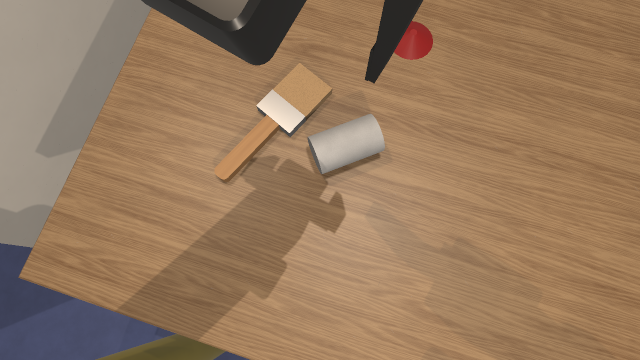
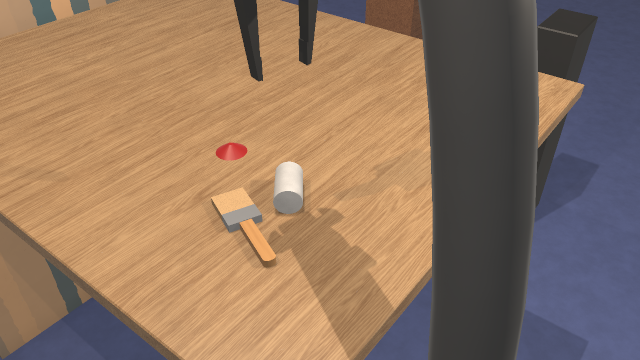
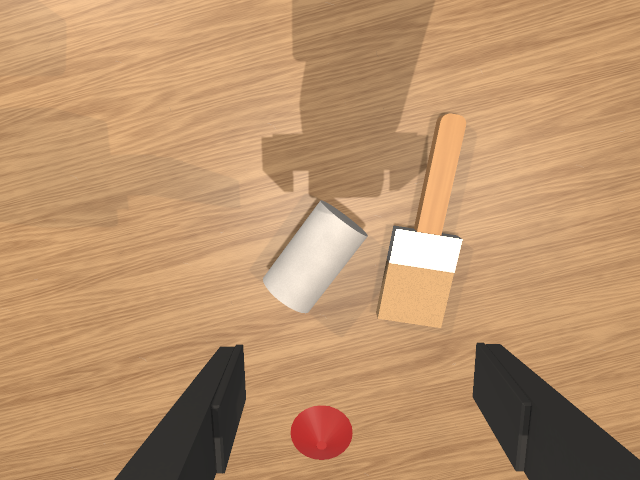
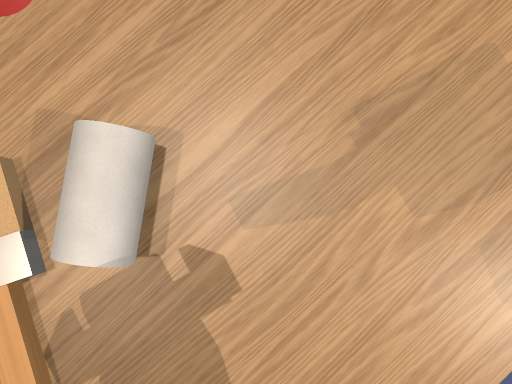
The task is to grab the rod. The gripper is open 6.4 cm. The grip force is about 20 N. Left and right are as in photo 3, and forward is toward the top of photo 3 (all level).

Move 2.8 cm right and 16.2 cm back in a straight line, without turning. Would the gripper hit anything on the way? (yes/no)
no
